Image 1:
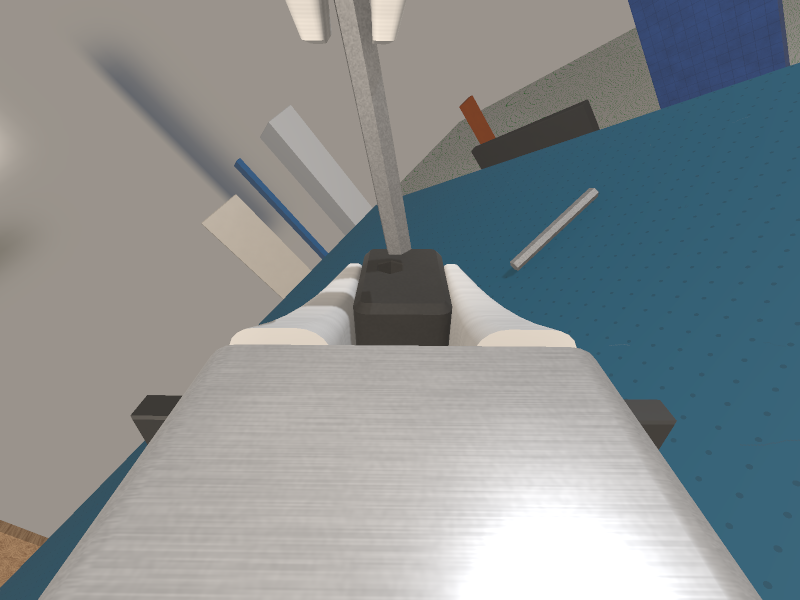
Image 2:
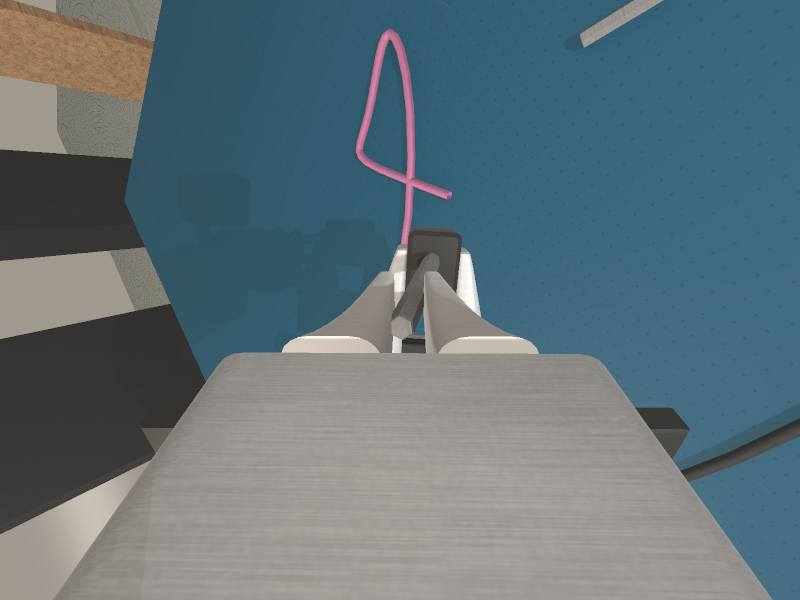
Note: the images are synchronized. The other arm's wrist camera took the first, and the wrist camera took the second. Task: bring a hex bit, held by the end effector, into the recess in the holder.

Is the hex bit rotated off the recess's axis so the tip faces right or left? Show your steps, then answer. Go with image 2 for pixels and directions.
Tip at [432, 260]
50 mm back along its center line: [415, 296]
If it were straight, that would be at [441, 291]
The difference has a component of 25.6 px left
At about 2.96 px/mm, that's 25.6 / 2.96 = 8.6 mm
Its tail end leans asin(8.6 / 50) = 10° that way, so its tip points right
Answer: right
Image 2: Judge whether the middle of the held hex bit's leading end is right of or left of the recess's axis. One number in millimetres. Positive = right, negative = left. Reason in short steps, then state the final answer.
Tip at [432, 260], recess at [425, 263]
Gap along the axis ≈ 4.3 mm
Pushed straight in, it lands at [431, 258]
Its miss has a component of 5.7 px right
Scale that way ≈ 2.06 px/mm
Offset = 5.7 / 2.06 = 2.8 mm
Answer: 2.8
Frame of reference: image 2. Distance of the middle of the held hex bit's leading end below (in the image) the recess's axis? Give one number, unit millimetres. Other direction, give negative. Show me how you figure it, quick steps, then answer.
Tip at [432, 260], recess at [425, 263]
Gap along the axis ≈ 4.3 mm
Pushed straight in, it lands at [431, 258]
Its miss has a component of 5.1 px up in the image
Scale that way ≈ 2.03 px/mm
Offset = 5.1 / 2.03 = 2.5 mm
Answer: -2.5
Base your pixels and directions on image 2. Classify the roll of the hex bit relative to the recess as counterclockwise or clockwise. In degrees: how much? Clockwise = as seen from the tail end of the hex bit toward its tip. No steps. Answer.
counterclockwise, 11°
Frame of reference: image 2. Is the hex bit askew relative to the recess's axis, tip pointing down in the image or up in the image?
up
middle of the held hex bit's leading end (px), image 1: [399, 250]
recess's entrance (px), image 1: [390, 266]
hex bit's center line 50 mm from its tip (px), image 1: [360, 50]
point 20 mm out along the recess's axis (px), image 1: [389, 201]
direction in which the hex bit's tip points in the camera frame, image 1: [0.17, 0.81, 0.56]
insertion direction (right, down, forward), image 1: [0.00, 0.85, 0.53]
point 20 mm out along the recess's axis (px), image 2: [427, 273]
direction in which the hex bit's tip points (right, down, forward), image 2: [0.20, -0.35, 0.92]
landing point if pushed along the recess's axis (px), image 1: [399, 263]
